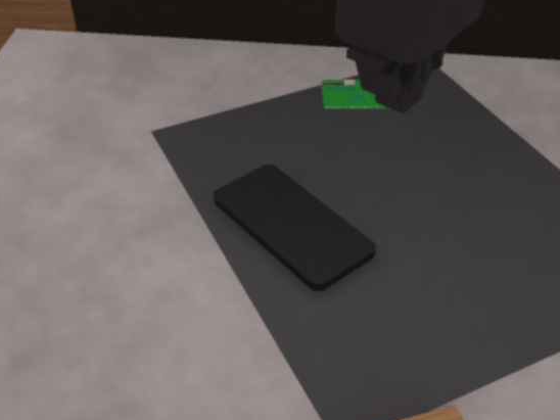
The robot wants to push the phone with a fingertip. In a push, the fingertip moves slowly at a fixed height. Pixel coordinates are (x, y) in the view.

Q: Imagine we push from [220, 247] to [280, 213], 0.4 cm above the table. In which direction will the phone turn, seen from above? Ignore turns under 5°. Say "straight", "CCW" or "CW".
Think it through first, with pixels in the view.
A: In the view, it goes mostly right.
The center of mass is at [291, 222].
The push's line passes above the center of mass.
Pushing right, above the center of mass, turns it clockwise.
Answer: CW
